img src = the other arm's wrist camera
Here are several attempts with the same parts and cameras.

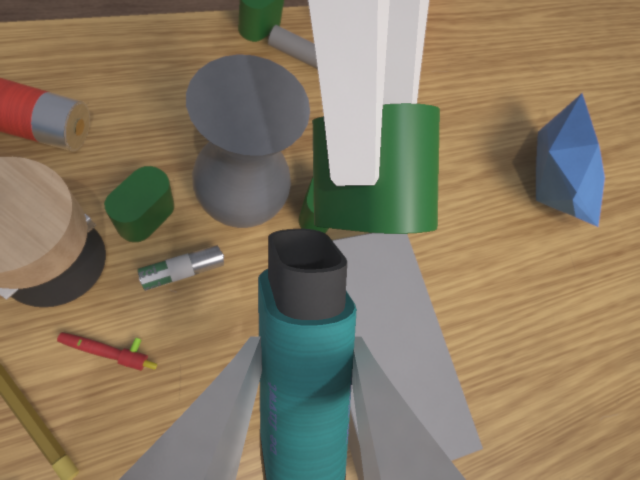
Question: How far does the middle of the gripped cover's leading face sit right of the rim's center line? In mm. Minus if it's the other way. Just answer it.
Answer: 19.6
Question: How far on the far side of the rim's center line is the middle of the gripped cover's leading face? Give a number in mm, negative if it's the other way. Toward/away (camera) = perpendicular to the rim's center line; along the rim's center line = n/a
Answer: 5.9
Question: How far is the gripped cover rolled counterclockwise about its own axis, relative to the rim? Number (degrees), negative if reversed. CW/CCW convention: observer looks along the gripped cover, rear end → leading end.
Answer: 25
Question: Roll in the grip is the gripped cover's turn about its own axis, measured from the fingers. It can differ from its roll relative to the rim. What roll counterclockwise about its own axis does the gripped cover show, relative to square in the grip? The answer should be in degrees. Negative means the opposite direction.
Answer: -27
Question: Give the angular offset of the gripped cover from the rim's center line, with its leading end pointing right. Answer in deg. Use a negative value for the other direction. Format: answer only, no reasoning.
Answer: 3
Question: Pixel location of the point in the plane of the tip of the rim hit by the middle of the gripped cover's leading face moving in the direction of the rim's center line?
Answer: (370,244)

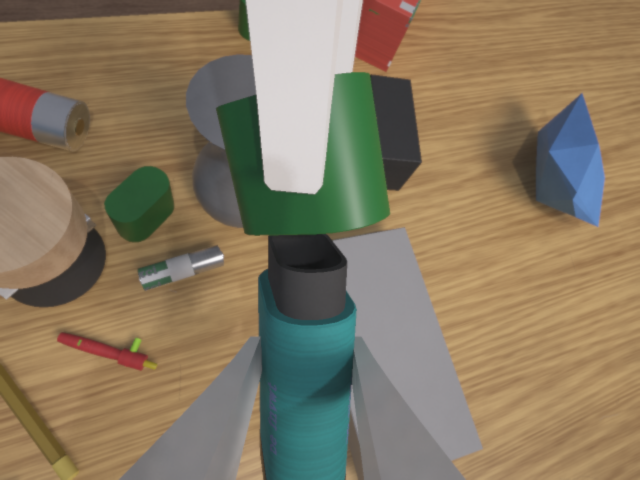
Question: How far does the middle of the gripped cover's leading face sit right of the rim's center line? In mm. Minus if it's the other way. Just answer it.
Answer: 2.3
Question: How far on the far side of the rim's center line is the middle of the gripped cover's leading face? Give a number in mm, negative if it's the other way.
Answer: -12.1
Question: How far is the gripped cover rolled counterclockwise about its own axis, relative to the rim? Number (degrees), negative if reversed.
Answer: 42
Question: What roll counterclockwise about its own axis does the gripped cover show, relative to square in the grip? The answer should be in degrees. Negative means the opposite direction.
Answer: -24
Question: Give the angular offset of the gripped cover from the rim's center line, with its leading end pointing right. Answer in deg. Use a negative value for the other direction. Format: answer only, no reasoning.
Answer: 12
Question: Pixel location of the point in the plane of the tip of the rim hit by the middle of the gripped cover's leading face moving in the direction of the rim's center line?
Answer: (312,263)

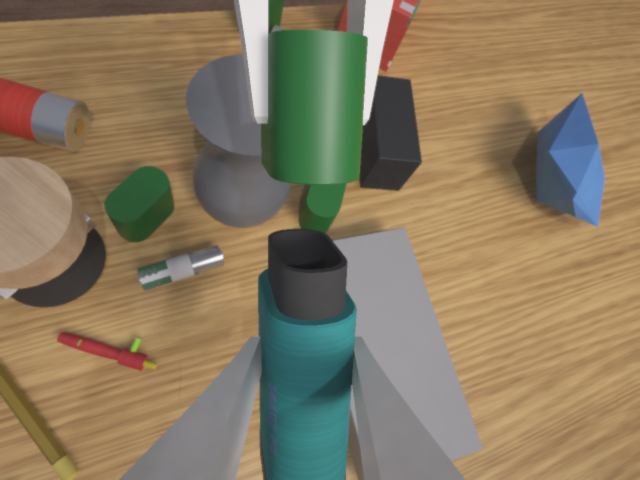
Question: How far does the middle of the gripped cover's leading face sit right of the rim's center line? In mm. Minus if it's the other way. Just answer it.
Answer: 0.0
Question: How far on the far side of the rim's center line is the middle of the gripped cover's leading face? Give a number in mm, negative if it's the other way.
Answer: 0.0
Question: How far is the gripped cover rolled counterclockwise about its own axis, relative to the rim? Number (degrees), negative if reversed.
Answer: 0
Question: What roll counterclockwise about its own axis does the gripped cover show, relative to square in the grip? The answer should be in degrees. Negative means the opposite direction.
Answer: 0
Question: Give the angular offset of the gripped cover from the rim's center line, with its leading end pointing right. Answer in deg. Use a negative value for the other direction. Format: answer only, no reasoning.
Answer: 0
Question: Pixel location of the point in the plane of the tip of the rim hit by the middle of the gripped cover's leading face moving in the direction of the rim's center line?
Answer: (304,247)

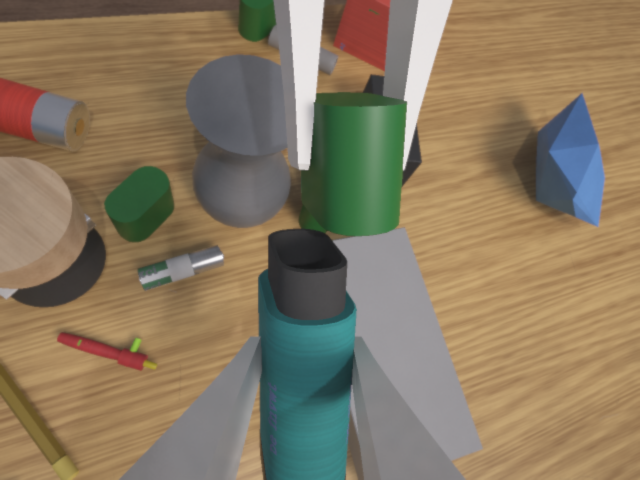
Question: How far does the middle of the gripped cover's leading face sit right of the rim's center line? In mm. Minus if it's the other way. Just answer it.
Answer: 12.2
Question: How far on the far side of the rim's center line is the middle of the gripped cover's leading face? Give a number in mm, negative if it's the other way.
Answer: 8.1
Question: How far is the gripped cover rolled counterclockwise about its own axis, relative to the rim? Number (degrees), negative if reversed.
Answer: 3
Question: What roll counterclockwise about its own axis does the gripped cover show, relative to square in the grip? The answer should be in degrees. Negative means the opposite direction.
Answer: 1
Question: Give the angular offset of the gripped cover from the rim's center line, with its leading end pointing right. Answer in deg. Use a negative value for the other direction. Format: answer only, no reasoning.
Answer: 2
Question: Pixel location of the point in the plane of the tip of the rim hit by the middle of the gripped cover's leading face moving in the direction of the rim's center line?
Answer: (345,240)

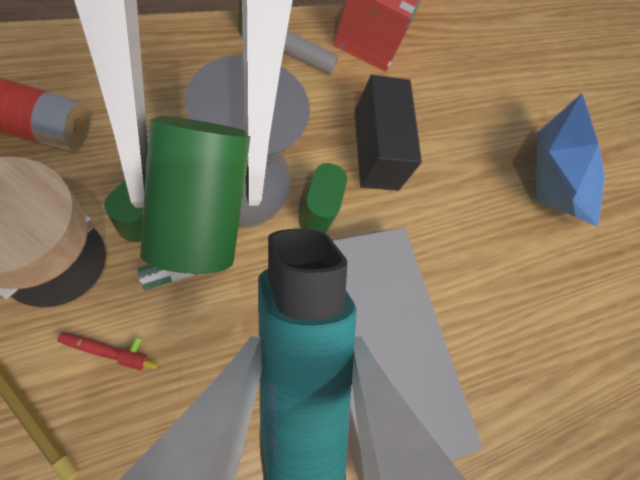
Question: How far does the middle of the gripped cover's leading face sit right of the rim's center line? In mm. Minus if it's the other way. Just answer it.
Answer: -32.3
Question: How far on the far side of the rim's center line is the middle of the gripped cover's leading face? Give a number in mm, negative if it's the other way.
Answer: -1.9
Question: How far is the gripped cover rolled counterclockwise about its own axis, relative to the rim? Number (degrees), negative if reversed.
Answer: 0
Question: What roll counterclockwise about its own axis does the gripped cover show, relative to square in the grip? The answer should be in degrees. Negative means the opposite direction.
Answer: 0
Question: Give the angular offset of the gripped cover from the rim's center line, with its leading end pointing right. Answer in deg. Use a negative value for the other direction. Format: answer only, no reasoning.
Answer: -9
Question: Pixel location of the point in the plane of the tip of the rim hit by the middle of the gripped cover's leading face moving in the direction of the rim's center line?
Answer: (190,252)

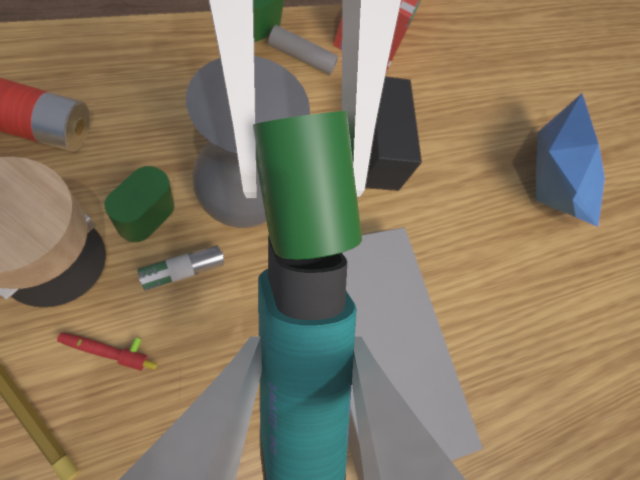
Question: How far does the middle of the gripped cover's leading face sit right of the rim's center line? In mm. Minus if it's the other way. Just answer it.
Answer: 2.0
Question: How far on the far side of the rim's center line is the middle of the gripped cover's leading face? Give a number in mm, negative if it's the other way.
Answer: -3.4
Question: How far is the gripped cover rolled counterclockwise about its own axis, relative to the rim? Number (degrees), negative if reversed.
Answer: -2
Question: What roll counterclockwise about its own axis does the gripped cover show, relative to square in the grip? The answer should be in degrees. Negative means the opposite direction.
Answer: 0
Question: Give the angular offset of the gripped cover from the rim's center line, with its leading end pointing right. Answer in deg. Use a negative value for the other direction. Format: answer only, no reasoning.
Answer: 10
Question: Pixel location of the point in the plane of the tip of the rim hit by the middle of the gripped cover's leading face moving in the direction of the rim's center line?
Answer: (311,251)

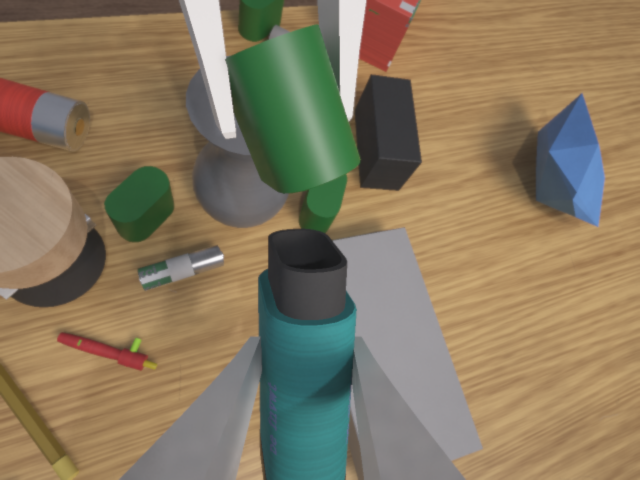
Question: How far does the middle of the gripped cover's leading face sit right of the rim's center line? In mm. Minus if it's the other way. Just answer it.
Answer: 0.0
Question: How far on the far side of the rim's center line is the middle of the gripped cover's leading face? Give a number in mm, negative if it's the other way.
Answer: 0.0
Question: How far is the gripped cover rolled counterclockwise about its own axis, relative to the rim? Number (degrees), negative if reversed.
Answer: 6
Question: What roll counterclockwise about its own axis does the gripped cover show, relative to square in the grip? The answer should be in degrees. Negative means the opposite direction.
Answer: 0
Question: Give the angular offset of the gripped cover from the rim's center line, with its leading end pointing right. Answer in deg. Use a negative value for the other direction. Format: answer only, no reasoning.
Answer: 21
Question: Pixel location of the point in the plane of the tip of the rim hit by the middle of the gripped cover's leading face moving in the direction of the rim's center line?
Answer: (304,247)

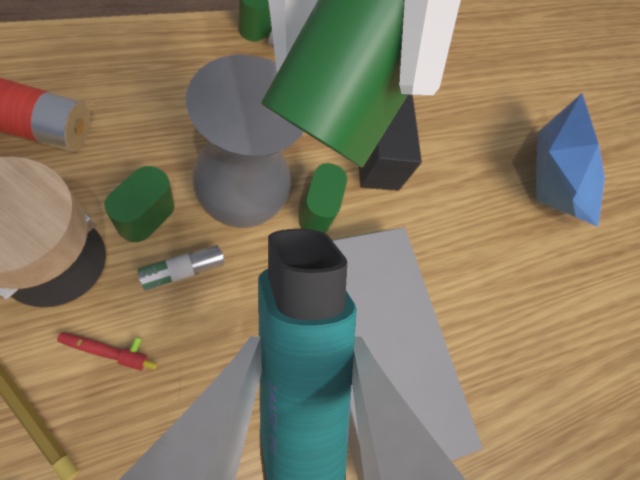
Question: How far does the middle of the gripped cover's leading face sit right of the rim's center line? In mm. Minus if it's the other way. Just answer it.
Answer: 2.3
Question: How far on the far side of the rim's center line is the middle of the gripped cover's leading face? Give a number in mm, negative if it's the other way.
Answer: -7.8
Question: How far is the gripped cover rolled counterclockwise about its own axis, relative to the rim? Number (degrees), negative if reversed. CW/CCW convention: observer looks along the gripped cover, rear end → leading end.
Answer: -35
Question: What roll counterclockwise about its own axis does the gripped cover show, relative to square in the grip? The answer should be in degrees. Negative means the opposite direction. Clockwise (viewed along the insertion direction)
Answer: 22
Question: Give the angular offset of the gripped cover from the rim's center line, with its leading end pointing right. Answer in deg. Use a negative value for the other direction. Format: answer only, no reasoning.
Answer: -30
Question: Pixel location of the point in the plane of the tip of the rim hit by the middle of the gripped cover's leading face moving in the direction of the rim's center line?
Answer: (312,257)
